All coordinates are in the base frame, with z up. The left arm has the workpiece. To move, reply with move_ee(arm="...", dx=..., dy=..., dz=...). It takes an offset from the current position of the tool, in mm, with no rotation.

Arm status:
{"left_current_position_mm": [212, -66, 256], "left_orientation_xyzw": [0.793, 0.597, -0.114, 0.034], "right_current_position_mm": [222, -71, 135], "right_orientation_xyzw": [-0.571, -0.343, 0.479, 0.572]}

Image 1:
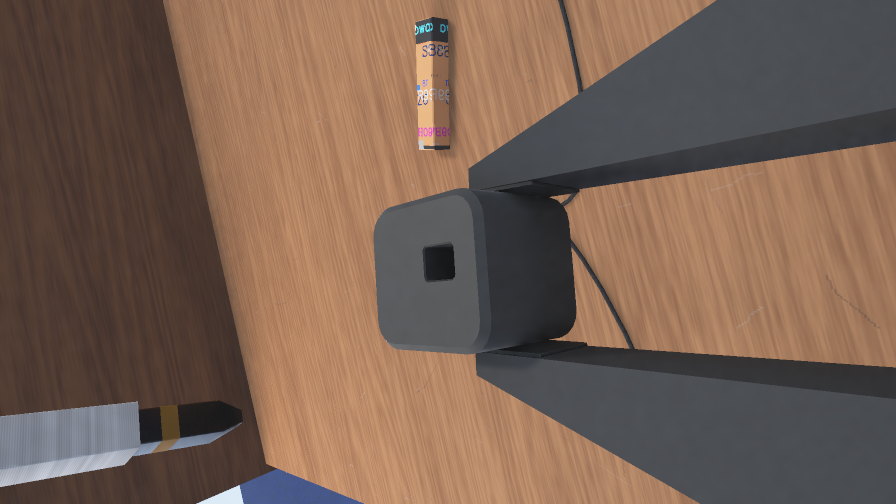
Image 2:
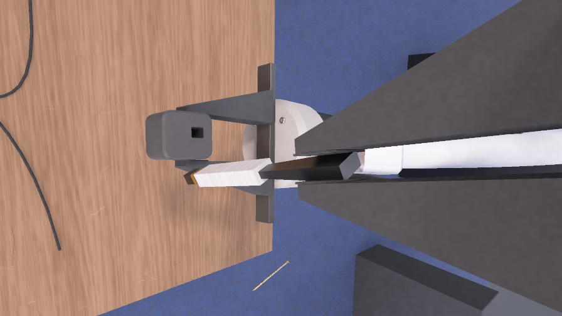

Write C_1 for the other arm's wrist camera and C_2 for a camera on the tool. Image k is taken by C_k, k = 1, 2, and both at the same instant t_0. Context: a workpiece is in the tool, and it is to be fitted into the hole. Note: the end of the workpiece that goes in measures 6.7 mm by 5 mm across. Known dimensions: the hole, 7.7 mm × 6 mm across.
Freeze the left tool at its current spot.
move_ee(arm="left", dx=0, dy=0, dz=0)

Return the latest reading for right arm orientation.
[-0.571, -0.343, 0.479, 0.572]
